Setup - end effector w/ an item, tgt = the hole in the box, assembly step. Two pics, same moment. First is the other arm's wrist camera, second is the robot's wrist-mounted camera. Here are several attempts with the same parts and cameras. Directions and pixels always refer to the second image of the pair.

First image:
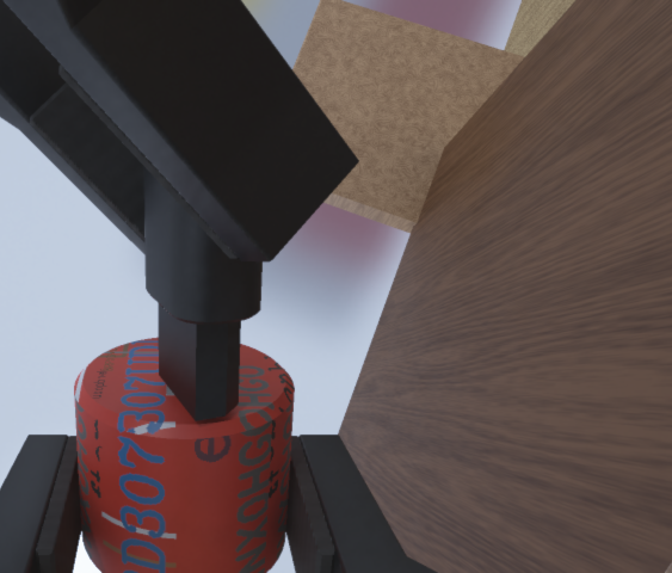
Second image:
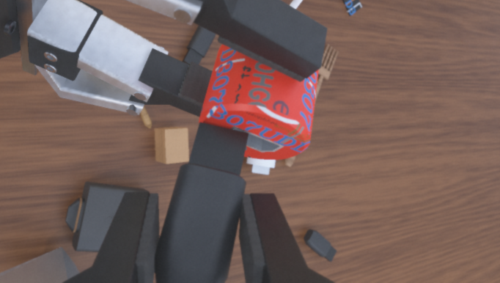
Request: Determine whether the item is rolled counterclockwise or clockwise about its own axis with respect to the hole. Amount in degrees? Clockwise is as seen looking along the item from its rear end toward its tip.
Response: 20.2° counterclockwise
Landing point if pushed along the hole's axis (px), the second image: [224, 129]
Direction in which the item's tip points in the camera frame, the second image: [0.24, -0.85, 0.48]

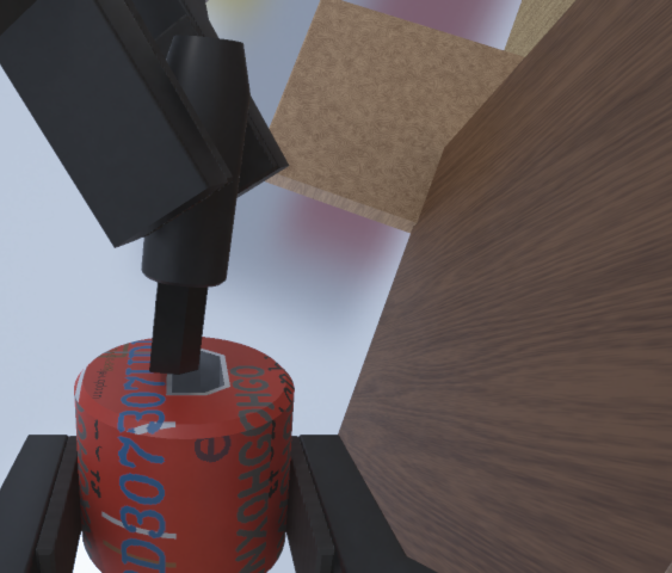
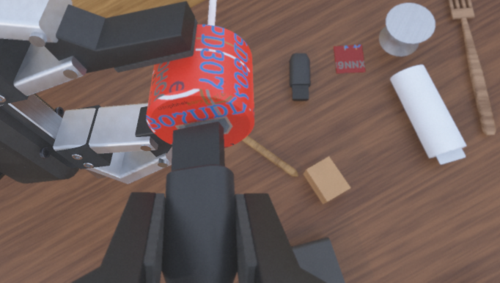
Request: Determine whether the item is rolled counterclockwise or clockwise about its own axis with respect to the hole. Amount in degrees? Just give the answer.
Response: 0.3° counterclockwise
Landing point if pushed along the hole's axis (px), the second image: [200, 123]
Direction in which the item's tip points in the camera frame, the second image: [0.00, -0.86, 0.51]

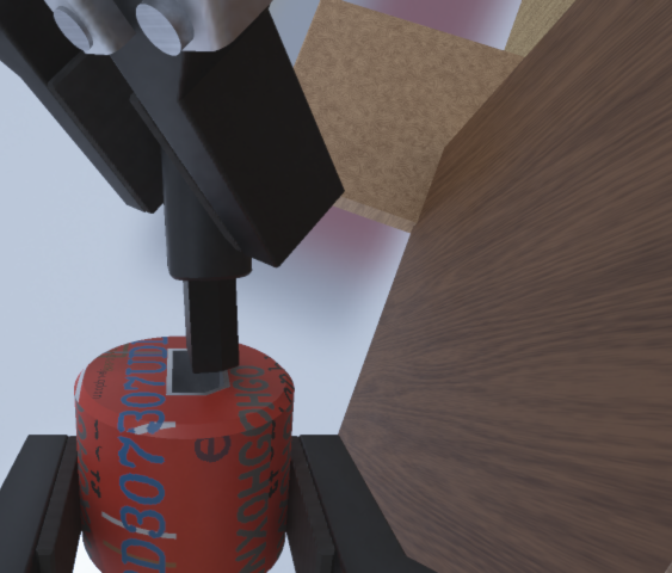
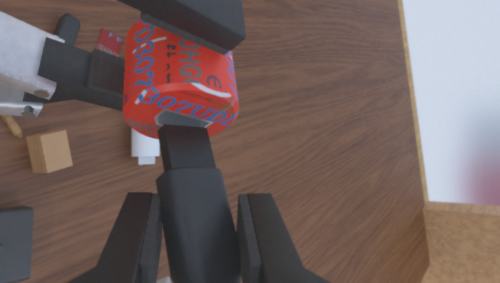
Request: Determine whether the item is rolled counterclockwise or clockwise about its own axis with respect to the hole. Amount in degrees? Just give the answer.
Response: 3.0° counterclockwise
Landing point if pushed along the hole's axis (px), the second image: [179, 126]
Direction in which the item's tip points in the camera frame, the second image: [-0.20, -0.87, 0.46]

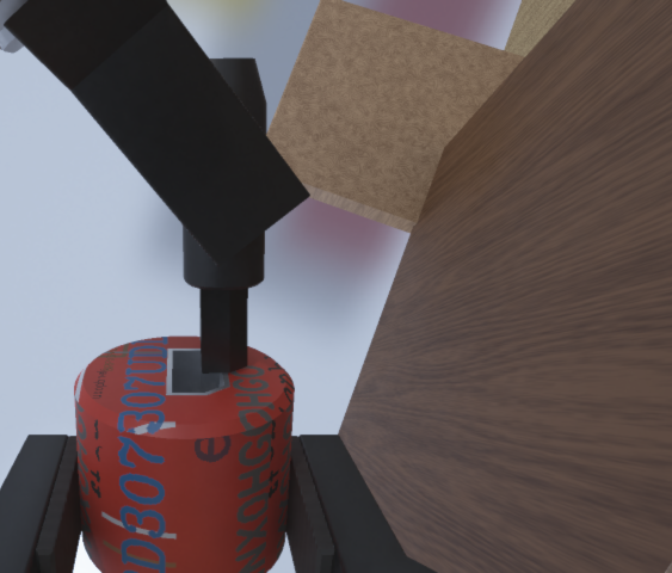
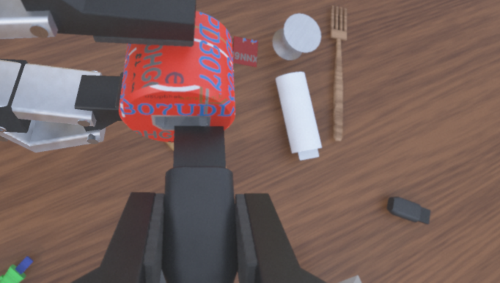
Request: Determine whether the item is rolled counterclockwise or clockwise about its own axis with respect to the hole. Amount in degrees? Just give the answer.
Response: 1.1° clockwise
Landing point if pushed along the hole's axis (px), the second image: [198, 130]
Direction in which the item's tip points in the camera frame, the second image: [-0.01, -0.85, 0.53]

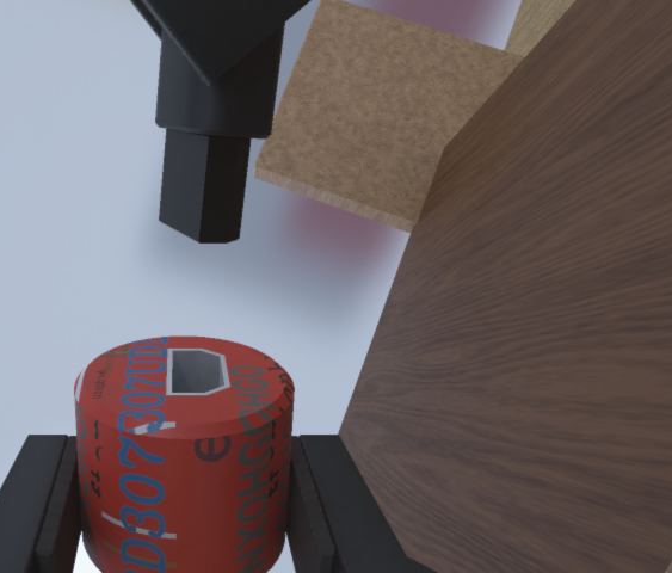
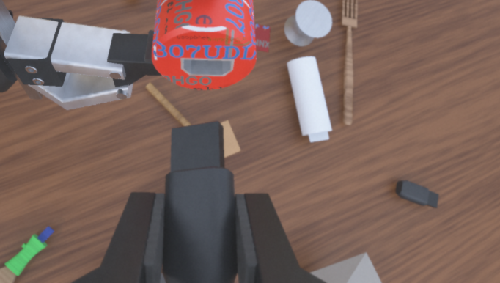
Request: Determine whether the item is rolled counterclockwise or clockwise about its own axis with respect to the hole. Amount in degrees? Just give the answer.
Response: 22.1° counterclockwise
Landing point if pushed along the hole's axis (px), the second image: [200, 67]
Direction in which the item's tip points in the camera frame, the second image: [-0.01, -0.90, 0.43]

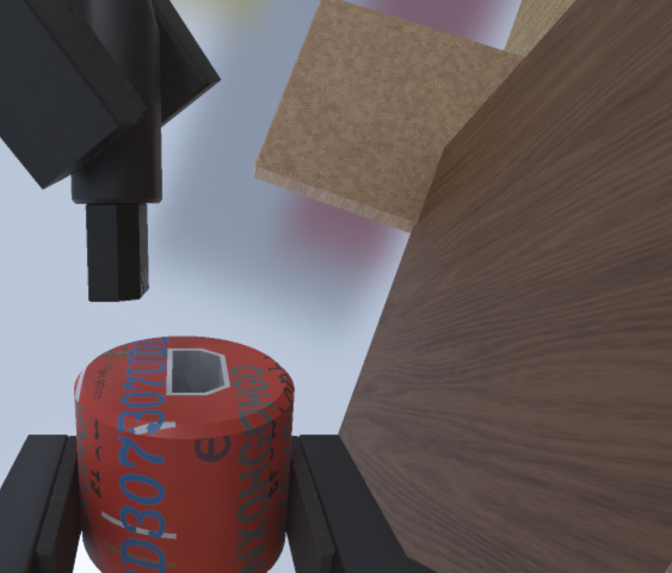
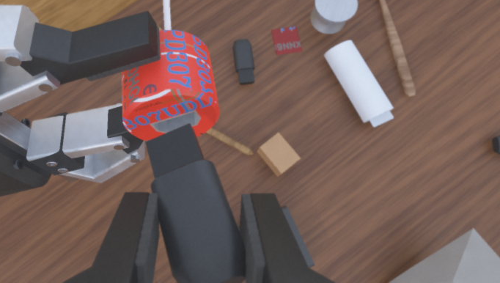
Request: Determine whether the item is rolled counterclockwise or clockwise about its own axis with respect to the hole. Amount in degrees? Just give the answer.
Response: 4.0° clockwise
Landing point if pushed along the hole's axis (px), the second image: [168, 105]
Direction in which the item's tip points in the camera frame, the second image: [-0.29, -0.75, 0.59]
